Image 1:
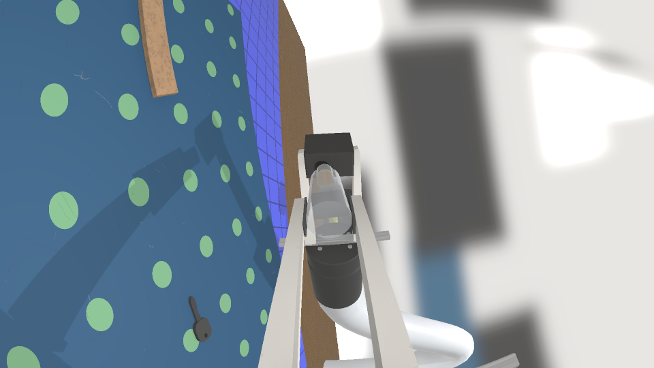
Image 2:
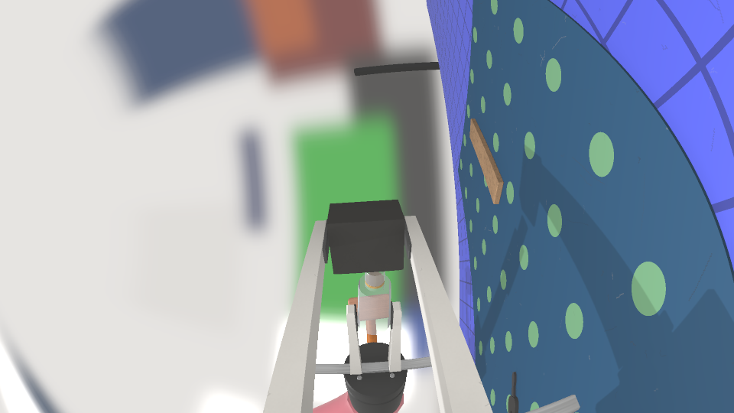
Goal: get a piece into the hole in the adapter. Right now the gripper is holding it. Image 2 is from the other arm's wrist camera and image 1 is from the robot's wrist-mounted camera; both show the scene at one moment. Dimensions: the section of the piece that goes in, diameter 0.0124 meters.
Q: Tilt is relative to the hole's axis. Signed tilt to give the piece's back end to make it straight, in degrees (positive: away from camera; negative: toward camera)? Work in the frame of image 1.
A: +11°
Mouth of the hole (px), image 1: (321, 167)
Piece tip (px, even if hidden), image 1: (324, 170)
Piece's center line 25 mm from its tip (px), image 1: (325, 186)
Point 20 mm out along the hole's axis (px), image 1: (322, 183)
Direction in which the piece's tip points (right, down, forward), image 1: [-0.05, -0.48, 0.88]
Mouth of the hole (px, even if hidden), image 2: (378, 261)
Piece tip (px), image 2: (375, 268)
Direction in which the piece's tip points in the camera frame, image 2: [-0.01, -0.80, -0.60]
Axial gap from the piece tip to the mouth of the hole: 6.2 mm
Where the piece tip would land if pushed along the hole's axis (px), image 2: (374, 260)
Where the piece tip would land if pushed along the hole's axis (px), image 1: (324, 166)
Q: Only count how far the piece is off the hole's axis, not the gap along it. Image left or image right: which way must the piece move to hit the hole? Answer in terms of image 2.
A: Image right
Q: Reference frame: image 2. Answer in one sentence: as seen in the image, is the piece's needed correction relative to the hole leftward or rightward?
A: Its needed correction is rightward.
